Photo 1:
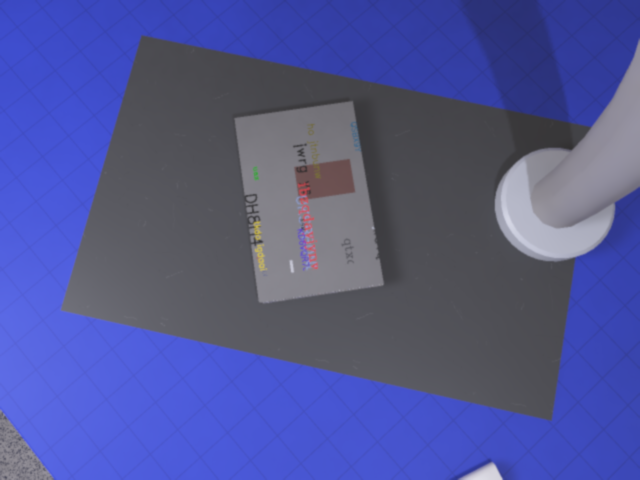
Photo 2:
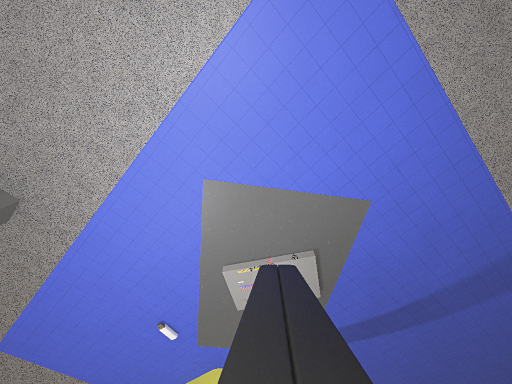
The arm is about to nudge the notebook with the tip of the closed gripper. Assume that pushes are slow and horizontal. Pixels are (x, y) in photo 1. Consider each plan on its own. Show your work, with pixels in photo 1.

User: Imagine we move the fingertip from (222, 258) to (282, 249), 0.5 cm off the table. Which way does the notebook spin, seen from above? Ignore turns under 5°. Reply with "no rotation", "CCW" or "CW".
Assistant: Center of mass: (307, 200)
Looking along the push, its line passes 3.6 cm right of the center of mass.
Pushing on the right turns it counterclockwise.
Answer: CCW

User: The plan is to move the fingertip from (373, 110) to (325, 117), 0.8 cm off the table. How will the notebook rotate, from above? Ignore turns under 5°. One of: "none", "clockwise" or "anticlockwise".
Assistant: Center of mass: (307, 200)
Looking along the push, its line passes 6.8 cm right of the center of mass.
Pushing on the right turns it counterclockwise.
Answer: anticlockwise

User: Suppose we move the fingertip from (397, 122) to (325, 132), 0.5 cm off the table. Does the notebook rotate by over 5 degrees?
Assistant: Center of mass: (307, 200)
Looking along the push, its line passes 5.6 cm right of the center of mass.
Pushing on the right turns it counterclockwise.
Answer: Yes

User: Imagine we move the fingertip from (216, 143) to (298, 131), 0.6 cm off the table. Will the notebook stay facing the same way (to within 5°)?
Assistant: Center of mass: (307, 200)
Looking along the push, its line passes 6.0 cm left of the center of mass.
Pushing on the left turns it clockwise.
Answer: No.

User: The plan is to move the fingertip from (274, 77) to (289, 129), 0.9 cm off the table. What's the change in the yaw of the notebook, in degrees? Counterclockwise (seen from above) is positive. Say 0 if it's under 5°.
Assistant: Center of mass: (307, 200)
Looking along the push, its line passes 0.2 cm left of the center of mass.
That leaves almost no lever to turn it.
Answer: 0

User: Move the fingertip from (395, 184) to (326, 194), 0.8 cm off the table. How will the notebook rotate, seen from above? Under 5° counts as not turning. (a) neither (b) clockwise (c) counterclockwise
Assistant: Center of mass: (307, 200)
Looking along the push, its line passes 0.2 cm right of the center of mass.
That leaves almost no lever to turn it.
Answer: a
